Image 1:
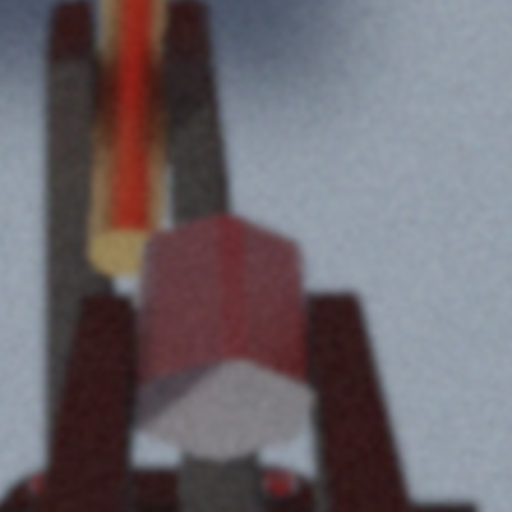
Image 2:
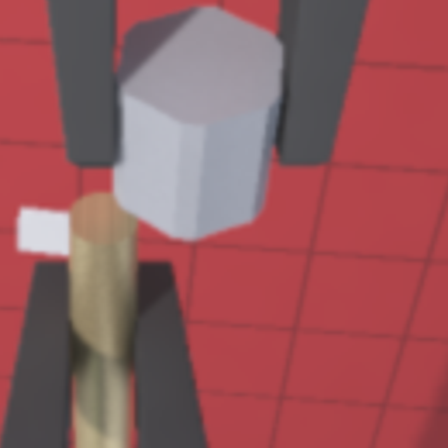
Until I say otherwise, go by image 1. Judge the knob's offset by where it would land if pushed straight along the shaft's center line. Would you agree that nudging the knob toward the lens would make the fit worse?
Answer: Yes
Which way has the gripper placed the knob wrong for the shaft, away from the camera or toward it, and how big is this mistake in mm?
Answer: Toward the camera, 2.5 mm.
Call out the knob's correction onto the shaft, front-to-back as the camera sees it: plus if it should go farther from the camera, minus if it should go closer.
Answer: +2.5 mm
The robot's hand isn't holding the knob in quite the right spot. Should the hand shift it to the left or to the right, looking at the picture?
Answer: It should shift it to the left.
